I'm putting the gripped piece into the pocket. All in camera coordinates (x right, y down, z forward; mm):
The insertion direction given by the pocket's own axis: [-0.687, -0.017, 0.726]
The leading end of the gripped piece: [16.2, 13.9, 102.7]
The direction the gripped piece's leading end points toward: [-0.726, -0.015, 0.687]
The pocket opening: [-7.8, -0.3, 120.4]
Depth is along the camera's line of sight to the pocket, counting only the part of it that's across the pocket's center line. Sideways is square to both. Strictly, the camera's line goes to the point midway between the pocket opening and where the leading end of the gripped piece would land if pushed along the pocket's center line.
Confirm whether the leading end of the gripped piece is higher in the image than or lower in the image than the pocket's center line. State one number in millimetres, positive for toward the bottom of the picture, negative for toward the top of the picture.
13

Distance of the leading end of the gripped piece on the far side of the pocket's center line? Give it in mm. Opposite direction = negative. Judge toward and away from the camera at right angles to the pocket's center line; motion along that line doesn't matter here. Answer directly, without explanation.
7

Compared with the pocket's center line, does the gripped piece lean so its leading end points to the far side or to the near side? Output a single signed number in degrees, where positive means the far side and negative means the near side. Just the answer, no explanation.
-3.1
